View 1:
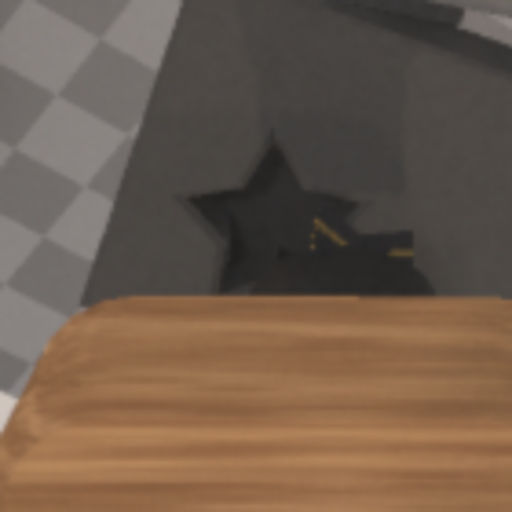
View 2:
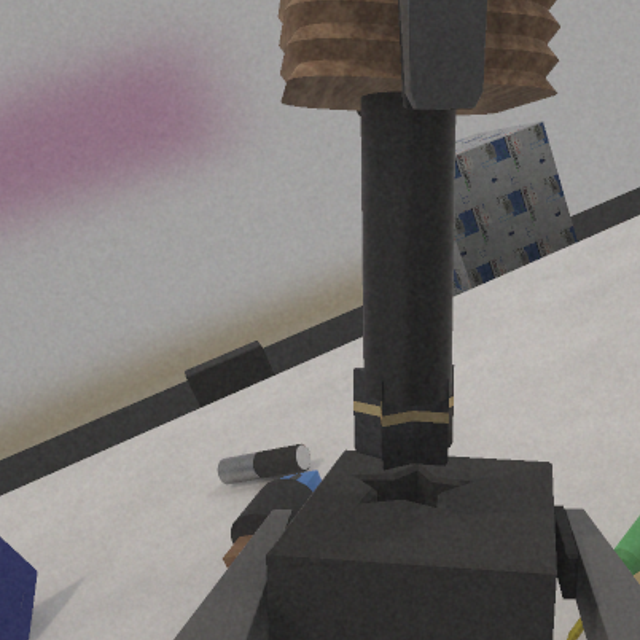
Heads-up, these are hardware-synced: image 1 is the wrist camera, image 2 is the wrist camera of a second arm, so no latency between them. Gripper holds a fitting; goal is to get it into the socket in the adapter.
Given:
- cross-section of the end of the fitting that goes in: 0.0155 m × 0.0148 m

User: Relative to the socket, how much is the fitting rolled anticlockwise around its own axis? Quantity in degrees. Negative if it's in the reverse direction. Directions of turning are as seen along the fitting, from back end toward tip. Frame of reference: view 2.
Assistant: 20
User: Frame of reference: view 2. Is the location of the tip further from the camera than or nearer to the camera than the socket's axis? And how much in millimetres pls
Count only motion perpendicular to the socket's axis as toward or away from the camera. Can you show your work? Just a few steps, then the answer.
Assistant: View 2: tip at (407, 454), socket at (409, 485)
View 1: tip at (347, 273), socket at (272, 229)
Let g be the gap along the axis, d the offset away from view 2's camera, and s the offset to the right in view 2
s ≈ -0.4 mm
In view 2 it looks 4.7 mm out along the axis: 0.93 g + 0.36 d = 4.7
In view 1 it looks 8.3 mm across the axis (right is positive): -1.0 d - 0.05 s = 8.3
Solving: g = 8.3 mm, d = -8.3 mm
=> nearer, 8.3 mm
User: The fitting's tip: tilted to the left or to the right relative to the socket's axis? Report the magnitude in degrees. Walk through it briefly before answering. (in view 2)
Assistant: Tip at (407, 454)
30 mm back along its center line: (407, 256)
If it were straight, that would be at (410, 256)
The difference has a component of 2.3 px to the left
At about 6.97 px/mm, that's 2.3 / 6.97 = 0.3 mm
Its back end leans asin(0.3 / 30) = 1° that way, so its tip points to the right
=> right, 1 deg
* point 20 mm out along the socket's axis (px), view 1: (256, 295)
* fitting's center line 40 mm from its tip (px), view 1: (326, 445)
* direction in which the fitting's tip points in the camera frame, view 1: [-0.01, -0.26, 0.97]
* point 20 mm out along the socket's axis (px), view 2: (410, 367)
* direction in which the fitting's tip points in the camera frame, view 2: [-0.02, 0.97, 0.23]
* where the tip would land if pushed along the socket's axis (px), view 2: (406, 504)
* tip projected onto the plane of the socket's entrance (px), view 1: (349, 247)
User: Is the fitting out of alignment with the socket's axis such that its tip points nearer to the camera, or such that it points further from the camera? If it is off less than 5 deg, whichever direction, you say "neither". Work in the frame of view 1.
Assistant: neither
